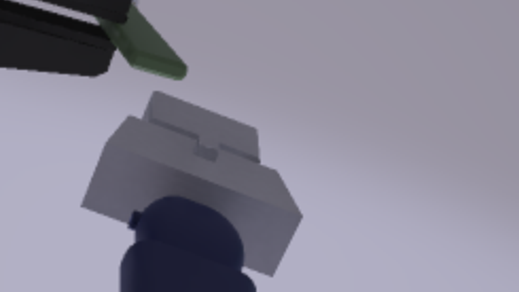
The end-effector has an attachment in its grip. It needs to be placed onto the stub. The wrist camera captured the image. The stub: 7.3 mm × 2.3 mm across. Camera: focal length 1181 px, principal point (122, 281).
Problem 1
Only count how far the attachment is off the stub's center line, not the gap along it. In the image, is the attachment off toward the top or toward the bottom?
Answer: Bottom

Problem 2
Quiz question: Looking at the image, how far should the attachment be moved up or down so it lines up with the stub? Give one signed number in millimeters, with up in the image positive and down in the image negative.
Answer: +1.9 mm

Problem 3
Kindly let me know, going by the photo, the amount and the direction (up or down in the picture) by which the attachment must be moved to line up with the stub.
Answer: Up, 1.9 mm

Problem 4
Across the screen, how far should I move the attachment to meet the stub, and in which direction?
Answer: 0.7 mm to the right

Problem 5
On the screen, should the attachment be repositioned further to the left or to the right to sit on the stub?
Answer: It should be repositioned further to the right.

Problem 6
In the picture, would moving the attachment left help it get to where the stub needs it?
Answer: No

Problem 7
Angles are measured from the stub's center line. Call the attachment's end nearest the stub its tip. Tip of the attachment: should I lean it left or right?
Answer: Left.

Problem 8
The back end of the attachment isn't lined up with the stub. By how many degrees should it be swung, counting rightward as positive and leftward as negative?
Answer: +17°

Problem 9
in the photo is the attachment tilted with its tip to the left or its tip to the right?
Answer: right
